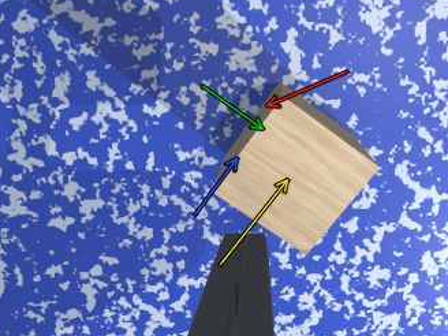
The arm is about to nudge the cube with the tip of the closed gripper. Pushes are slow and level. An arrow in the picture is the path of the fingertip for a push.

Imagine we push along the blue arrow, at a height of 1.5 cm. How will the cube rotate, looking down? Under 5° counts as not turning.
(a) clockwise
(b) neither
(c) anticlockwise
a
